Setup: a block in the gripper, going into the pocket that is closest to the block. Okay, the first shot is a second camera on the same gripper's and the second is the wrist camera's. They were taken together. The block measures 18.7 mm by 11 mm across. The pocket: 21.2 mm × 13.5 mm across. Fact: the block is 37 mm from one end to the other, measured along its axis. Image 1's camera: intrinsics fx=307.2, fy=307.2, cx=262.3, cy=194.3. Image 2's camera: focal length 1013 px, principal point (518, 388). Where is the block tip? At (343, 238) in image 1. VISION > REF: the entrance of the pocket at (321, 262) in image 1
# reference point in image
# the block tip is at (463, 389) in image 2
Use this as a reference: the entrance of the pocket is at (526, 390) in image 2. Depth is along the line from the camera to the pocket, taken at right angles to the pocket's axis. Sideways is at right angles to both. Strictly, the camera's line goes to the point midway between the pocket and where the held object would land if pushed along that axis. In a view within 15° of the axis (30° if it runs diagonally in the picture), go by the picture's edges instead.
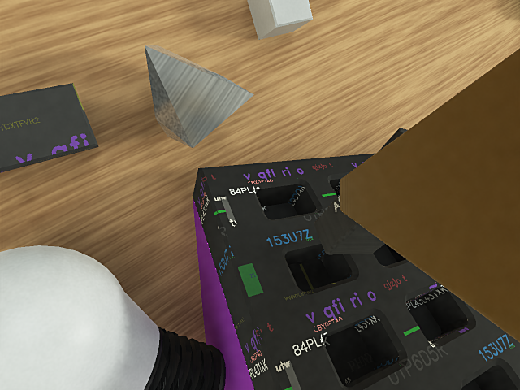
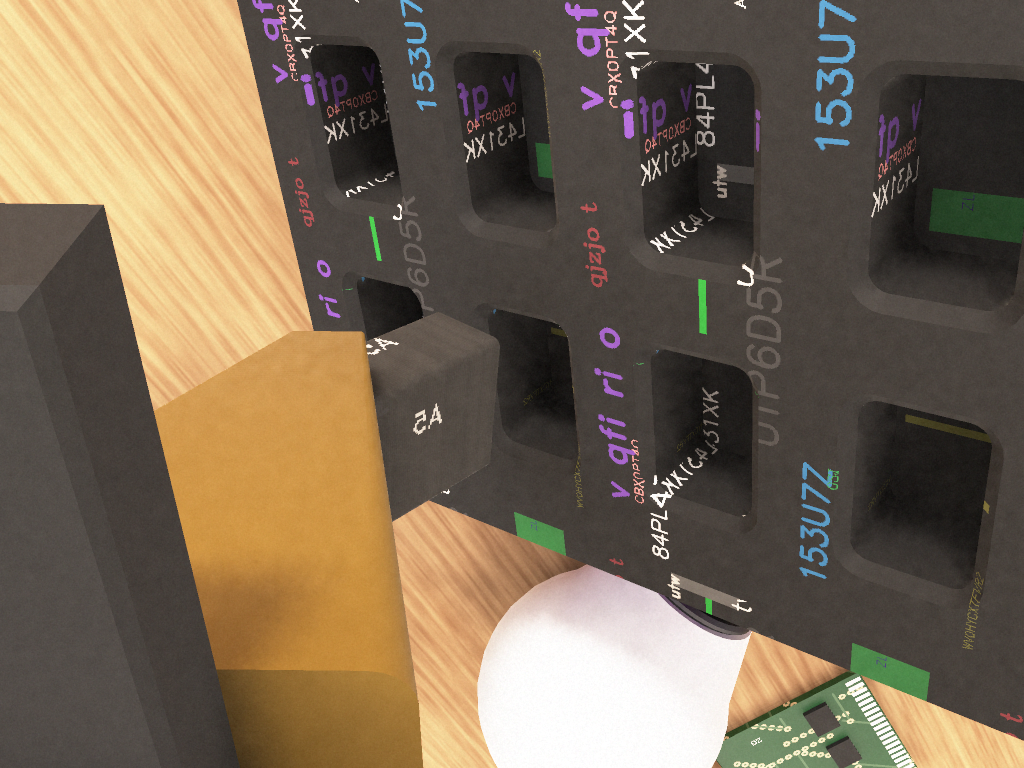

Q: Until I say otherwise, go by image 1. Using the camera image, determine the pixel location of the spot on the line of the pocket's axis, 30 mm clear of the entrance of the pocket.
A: (374, 207)
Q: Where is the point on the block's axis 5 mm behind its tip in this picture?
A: (353, 229)
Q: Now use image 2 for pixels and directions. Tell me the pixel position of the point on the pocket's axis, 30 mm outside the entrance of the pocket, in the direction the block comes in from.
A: (368, 506)
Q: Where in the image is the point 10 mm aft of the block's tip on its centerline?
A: (408, 417)
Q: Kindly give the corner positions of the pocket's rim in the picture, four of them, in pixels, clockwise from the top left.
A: (478, 310), (559, 330), (573, 469), (497, 443)
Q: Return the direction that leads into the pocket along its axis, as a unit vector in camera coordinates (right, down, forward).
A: [0.61, -0.45, 0.65]
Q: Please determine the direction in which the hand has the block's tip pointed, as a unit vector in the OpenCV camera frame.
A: [0.63, -0.34, 0.70]
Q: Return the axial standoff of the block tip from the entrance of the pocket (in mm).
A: 9.6
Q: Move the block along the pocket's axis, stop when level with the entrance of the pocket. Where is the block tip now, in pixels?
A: (509, 357)
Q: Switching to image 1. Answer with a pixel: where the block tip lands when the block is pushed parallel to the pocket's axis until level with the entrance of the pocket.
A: (329, 253)
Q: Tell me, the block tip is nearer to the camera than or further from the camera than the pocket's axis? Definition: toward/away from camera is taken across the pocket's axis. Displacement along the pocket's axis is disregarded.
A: Further
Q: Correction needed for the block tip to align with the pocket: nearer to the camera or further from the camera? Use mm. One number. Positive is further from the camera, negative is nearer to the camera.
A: -5.1
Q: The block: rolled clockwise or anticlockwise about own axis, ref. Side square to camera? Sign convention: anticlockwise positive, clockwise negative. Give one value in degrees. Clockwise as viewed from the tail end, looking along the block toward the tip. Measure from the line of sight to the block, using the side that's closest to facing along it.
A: -31
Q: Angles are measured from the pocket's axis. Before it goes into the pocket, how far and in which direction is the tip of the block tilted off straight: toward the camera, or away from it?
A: 7° toward the camera
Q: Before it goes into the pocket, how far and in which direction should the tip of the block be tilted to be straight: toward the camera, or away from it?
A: 7° away from the camera
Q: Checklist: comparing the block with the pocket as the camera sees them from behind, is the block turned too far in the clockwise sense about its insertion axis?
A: Yes
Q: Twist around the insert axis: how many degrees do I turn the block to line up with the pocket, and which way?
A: 9°, counterclockwise
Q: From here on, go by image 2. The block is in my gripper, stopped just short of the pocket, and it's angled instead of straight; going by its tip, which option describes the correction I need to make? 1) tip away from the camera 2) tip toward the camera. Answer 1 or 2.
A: 2
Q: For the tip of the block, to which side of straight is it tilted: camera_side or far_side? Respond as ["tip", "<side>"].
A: ["tip", "far_side"]
